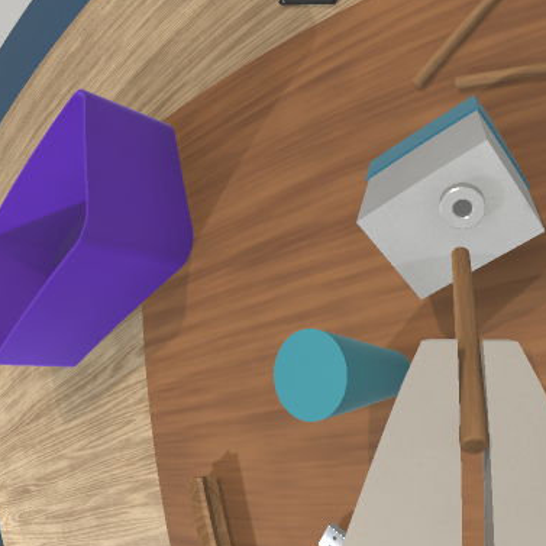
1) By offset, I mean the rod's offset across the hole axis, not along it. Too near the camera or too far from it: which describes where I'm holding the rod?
Too far from it.
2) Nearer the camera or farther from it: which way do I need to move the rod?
Nearer the camera.
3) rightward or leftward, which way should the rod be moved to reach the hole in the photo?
rightward
